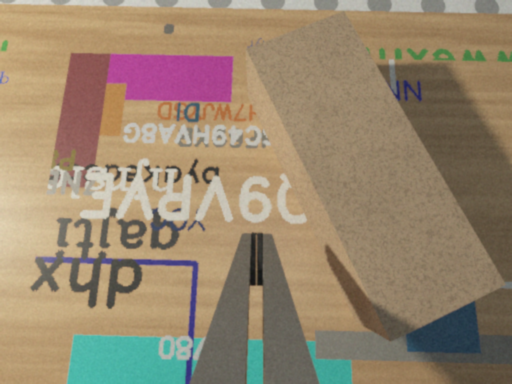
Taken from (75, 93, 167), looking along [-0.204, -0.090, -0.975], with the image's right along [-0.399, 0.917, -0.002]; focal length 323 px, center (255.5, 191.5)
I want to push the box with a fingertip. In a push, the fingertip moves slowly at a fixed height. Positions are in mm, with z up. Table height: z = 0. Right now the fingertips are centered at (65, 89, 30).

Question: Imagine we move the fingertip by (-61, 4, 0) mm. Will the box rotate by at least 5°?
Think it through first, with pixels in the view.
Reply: The push goes from (256, 240) to (317, 120).
In the view, it goes mostly up.
The center of mass is at (350, 171). Projected to the push's height, it's at (356, 165).
The push's line passes left of the center of mass.
Pushing up, left of the center of mass, turns it clockwise.
Answer: Yes.
